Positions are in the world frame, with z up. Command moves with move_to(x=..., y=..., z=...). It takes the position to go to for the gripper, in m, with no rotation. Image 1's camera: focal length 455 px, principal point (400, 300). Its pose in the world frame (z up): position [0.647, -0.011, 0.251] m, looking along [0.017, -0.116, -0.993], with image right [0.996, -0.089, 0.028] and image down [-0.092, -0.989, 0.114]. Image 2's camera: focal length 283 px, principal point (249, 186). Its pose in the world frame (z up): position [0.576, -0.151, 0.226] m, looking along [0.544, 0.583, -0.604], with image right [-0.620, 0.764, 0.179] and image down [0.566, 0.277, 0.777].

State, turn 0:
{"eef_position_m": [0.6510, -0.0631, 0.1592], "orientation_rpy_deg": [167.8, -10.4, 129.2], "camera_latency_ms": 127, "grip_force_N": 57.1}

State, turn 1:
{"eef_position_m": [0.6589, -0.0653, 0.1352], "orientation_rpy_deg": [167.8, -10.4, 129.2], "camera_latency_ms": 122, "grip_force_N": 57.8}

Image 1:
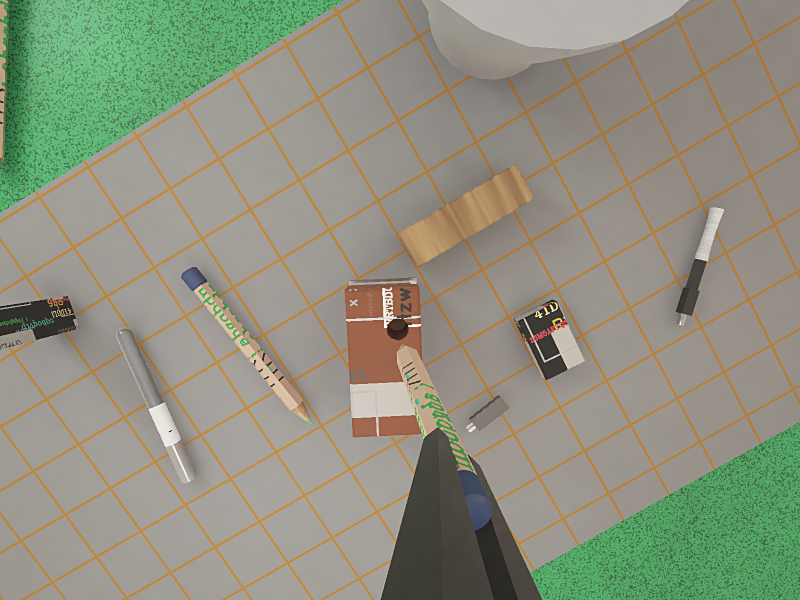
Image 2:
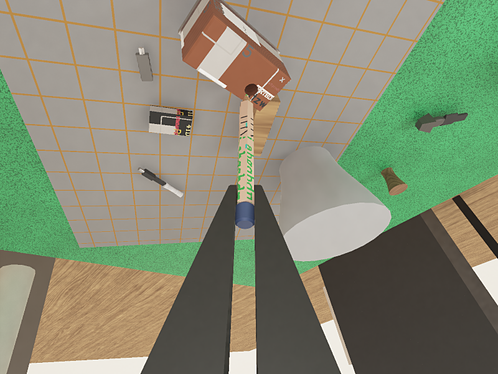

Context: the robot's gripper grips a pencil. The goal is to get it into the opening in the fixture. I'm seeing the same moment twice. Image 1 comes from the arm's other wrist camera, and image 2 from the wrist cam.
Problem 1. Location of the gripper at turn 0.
[0.6510, -0.0631, 0.1592]
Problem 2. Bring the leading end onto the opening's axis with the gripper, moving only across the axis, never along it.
move_to(x=0.6577, y=-0.0597, z=0.1352)
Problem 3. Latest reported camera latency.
122 ms
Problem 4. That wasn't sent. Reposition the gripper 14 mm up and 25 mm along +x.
move_to(x=0.6839, y=-0.0653, z=0.1492)
